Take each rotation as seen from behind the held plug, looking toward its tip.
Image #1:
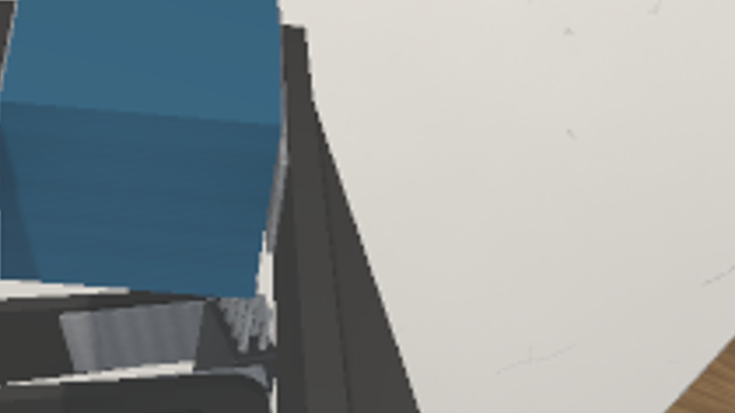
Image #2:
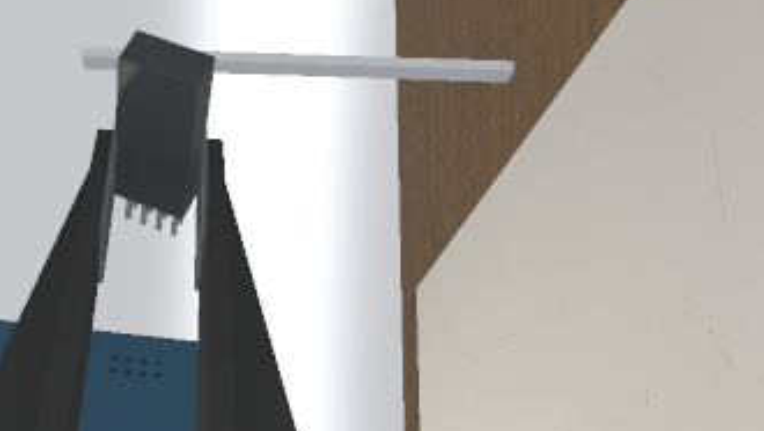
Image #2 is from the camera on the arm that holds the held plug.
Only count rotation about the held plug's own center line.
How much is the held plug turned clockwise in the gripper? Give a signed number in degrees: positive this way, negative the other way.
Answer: 20

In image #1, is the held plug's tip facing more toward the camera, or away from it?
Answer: Toward
